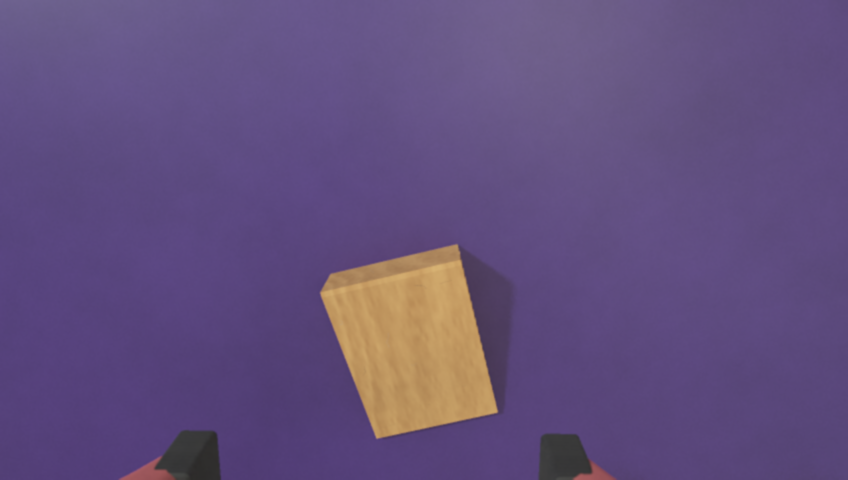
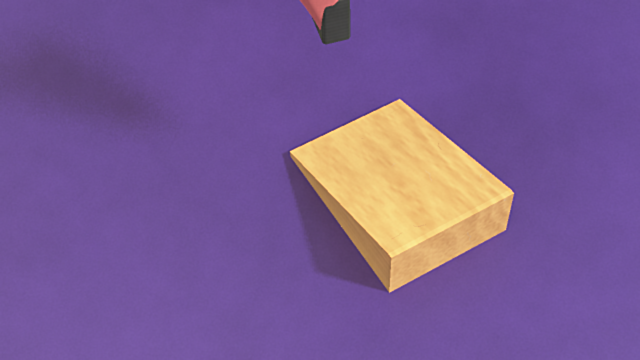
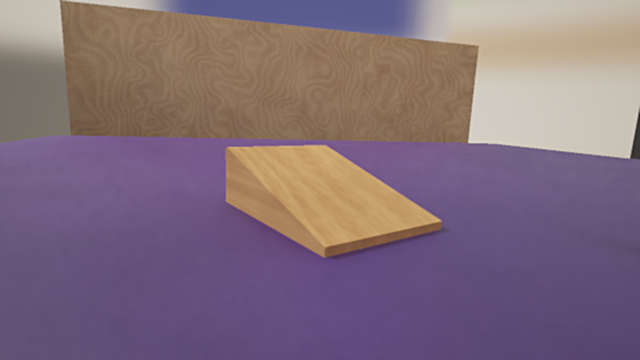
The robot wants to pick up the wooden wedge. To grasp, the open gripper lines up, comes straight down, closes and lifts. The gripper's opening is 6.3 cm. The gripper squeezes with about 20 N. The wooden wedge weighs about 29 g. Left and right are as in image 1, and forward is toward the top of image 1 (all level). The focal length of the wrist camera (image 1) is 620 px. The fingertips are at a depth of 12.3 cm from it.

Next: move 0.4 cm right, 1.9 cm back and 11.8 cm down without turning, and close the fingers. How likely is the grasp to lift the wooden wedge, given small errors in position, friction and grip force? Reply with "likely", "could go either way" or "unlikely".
could go either way
